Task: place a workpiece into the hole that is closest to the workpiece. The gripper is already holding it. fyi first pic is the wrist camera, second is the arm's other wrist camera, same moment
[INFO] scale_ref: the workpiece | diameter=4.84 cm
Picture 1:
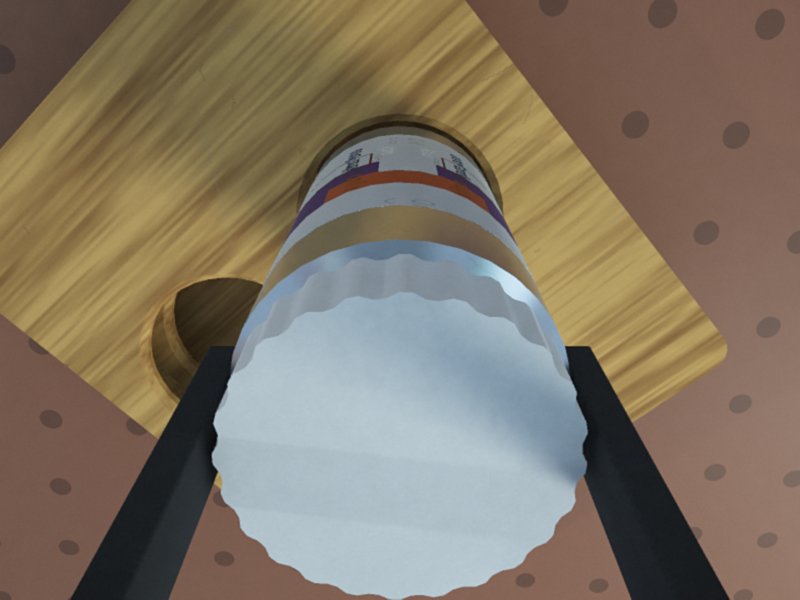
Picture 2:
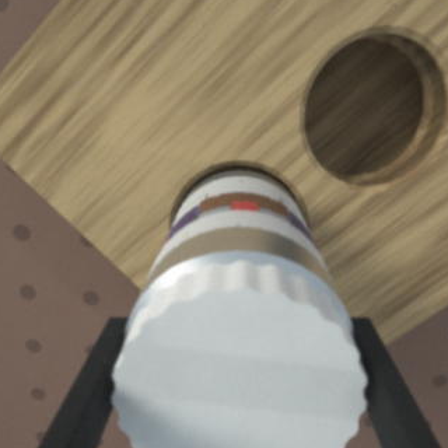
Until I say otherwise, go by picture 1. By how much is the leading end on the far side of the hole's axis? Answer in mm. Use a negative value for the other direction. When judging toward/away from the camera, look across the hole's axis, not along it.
-0.3
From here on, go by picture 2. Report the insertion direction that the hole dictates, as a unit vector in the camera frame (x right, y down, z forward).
[0.00, -0.41, 0.91]
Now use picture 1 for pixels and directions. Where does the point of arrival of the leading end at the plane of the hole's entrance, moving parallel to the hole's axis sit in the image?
x=399, y=218
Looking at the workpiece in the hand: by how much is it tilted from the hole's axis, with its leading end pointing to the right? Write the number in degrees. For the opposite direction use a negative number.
+0.2
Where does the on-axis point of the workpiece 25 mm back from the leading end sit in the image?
x=399, y=251
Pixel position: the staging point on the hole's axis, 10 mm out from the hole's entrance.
x=400, y=231
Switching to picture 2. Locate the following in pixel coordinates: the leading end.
x=239, y=233
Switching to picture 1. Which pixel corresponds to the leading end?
x=399, y=219
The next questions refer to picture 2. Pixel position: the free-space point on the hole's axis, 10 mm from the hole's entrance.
x=239, y=240
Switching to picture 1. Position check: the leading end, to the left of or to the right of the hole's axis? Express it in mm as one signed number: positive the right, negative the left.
0.0
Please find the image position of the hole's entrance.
x=399, y=219
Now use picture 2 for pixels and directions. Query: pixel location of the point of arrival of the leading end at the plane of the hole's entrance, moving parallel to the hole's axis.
x=239, y=233
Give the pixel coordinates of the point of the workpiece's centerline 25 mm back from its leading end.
x=239, y=256
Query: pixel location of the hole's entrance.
x=239, y=232
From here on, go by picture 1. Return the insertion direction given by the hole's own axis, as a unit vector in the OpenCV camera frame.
[0.00, -0.41, 0.91]
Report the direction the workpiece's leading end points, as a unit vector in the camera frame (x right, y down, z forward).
[0.00, -0.41, 0.91]
